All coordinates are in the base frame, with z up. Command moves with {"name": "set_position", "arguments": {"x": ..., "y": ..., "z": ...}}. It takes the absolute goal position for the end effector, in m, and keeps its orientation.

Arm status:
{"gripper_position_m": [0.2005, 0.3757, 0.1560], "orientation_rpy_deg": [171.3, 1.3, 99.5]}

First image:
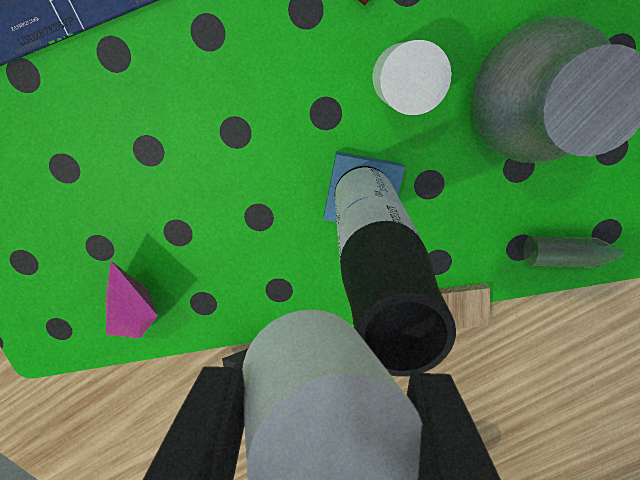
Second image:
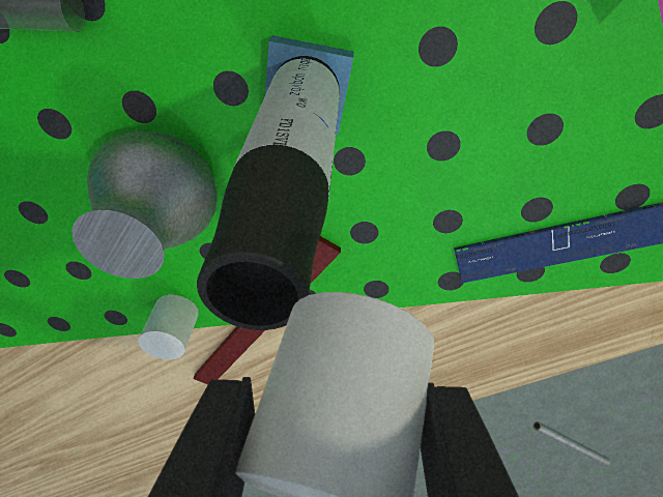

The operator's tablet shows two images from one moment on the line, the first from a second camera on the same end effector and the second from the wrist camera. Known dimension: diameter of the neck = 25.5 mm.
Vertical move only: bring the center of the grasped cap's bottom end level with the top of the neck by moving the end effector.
{"name": "set_position", "arguments": {"x": 0.2005, "y": 0.3757, "z": 0.1457}}
